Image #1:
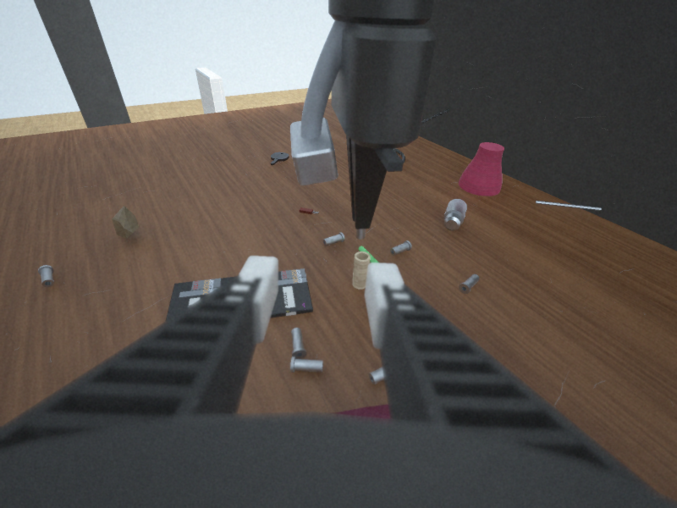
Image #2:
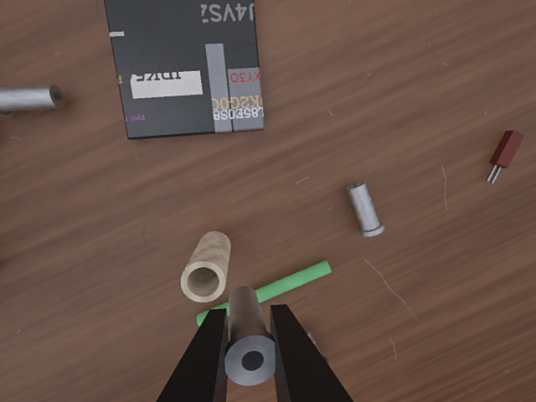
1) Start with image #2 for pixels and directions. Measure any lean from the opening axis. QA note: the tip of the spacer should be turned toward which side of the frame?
Right
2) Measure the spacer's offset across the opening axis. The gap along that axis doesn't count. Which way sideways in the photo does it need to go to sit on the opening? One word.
left
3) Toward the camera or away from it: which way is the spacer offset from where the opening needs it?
Toward
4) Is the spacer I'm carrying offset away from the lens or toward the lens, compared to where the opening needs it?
It's offset toward the lens.
